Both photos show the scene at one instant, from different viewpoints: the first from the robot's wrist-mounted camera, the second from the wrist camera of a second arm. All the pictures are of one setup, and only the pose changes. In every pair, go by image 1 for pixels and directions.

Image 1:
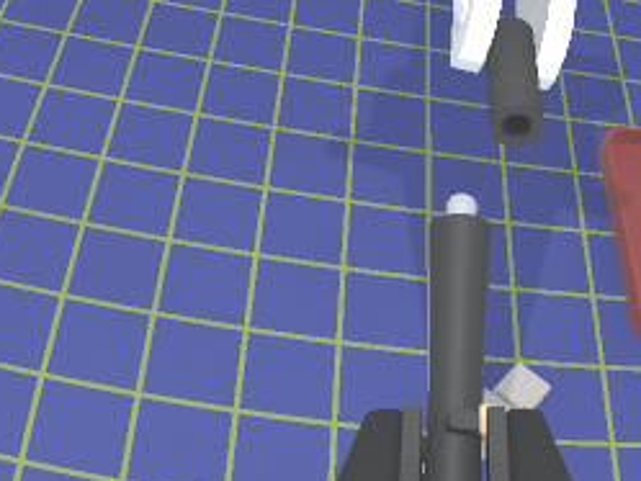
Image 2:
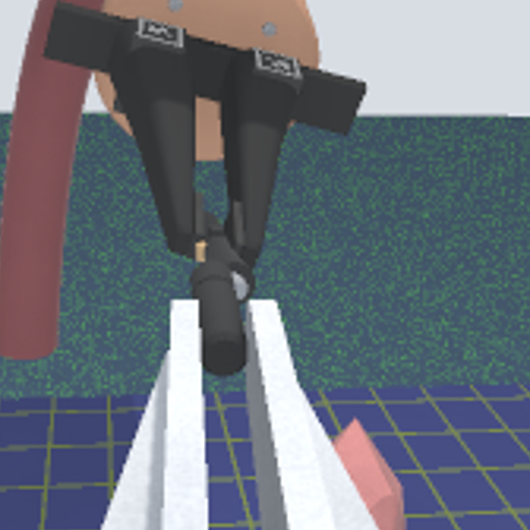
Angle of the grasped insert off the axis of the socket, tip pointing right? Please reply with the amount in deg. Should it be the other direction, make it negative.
3
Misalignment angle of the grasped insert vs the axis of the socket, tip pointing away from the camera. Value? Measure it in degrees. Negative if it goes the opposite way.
-14
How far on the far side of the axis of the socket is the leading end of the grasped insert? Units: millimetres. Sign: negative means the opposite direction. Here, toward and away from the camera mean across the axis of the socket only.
5.5
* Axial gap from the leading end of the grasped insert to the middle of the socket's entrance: 9.4 mm

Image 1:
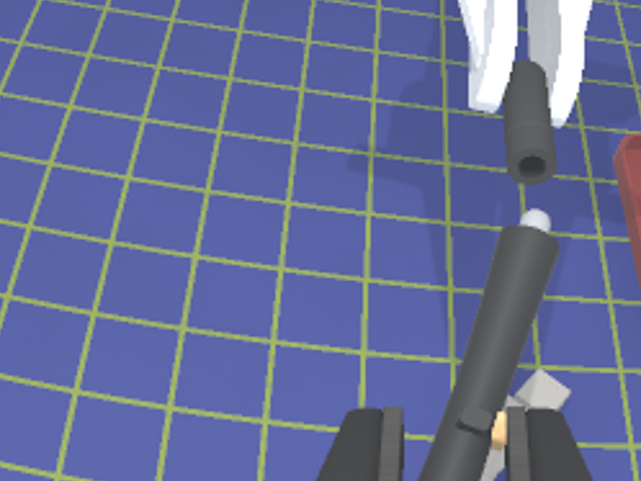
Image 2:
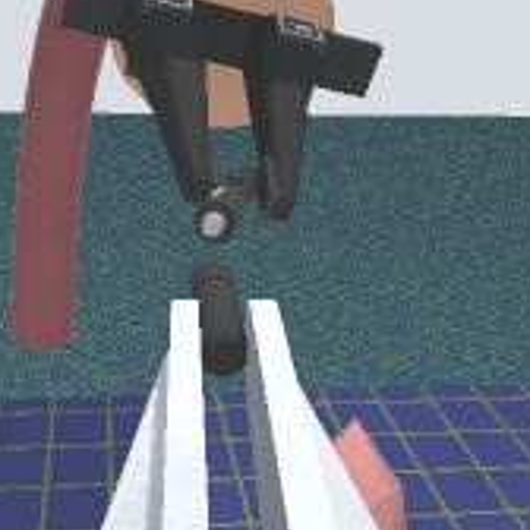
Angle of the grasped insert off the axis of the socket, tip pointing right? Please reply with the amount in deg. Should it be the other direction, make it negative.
18
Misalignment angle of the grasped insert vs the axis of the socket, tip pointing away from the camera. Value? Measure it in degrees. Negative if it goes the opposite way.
-8
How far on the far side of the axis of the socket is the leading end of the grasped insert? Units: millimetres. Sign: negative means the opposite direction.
-3.6
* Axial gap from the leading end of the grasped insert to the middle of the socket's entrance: 14.6 mm

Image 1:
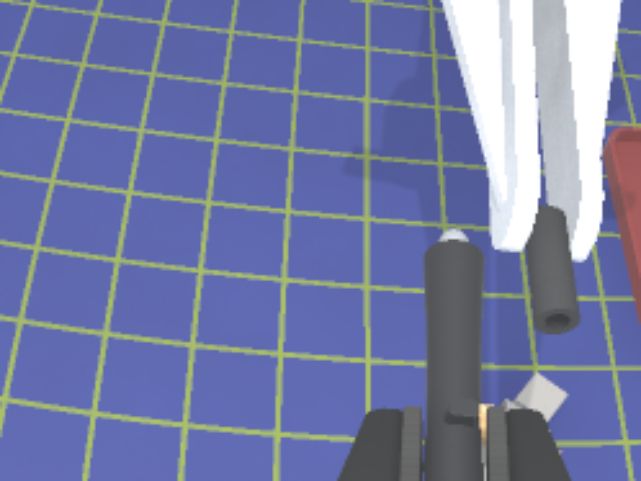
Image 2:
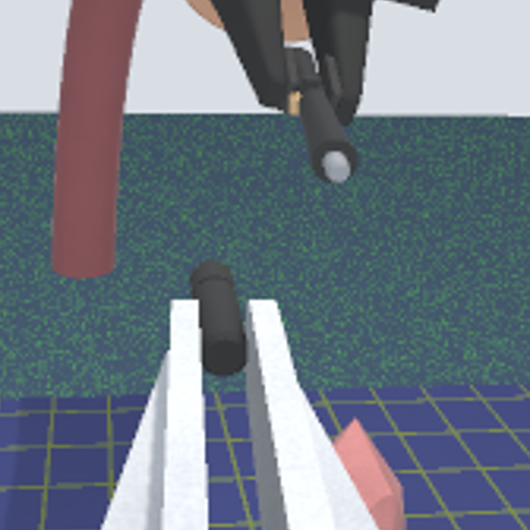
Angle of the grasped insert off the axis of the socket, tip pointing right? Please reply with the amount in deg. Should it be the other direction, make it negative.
1
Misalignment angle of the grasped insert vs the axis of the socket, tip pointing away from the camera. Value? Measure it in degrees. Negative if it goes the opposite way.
6
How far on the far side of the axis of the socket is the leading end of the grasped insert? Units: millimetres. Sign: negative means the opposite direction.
-26.6
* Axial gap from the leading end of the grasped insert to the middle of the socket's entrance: 0.8 mm
